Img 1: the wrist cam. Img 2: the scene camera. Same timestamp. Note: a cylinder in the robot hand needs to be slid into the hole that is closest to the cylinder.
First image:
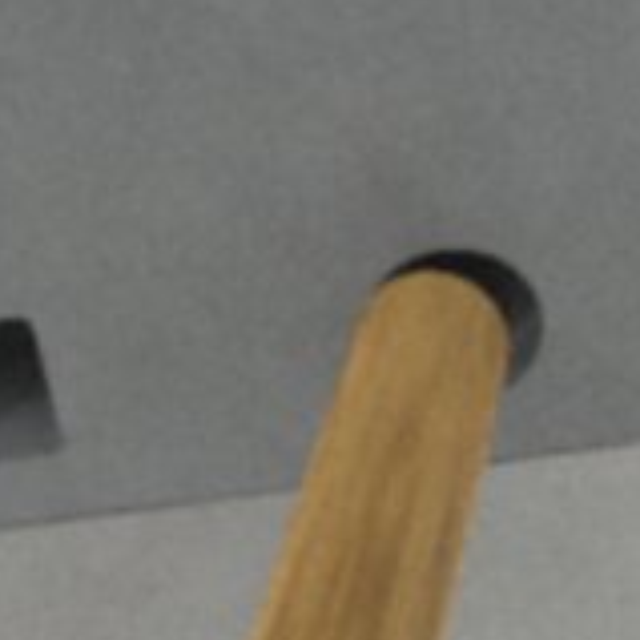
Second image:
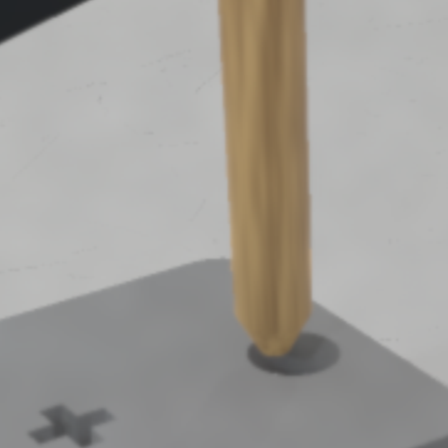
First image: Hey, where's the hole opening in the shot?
[453, 328]

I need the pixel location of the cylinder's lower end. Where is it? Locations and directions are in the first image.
[442, 304]

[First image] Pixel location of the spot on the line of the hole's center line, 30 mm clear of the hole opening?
[467, 616]

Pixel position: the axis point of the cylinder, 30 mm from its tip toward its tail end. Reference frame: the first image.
[375, 546]

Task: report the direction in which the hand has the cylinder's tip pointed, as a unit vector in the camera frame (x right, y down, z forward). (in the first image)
[0.15, -0.56, 0.82]

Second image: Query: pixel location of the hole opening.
[293, 353]

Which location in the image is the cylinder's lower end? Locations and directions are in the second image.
[274, 346]

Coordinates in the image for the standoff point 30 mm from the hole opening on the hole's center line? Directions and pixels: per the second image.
[294, 117]

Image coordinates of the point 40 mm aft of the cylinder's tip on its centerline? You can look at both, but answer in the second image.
[263, 47]

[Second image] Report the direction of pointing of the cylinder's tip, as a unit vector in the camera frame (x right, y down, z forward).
[0.07, 0.75, 0.66]

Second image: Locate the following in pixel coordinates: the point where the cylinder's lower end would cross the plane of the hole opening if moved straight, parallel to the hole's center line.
[274, 360]

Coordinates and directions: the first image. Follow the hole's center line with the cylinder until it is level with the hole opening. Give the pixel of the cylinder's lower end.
[442, 288]

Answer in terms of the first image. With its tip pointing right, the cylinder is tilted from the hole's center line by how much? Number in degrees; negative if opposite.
+8

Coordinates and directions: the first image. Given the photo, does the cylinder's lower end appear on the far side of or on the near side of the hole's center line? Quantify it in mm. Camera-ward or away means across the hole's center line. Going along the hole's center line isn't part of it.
Near side, 2.9 mm

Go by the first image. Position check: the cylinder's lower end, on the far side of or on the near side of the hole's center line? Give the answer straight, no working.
Near side

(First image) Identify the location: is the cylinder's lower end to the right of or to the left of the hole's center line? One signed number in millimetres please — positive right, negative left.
-0.6

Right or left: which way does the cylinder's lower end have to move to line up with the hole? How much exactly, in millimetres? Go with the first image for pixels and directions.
Right, 0.6 mm

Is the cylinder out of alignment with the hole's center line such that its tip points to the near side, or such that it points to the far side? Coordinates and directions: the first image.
Far side

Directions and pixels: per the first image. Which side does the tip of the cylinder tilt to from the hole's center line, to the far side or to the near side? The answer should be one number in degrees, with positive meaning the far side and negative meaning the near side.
+6

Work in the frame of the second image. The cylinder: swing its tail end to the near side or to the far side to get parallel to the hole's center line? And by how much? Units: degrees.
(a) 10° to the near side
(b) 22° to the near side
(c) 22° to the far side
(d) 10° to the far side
d

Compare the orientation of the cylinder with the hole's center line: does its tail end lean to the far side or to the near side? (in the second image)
Near side
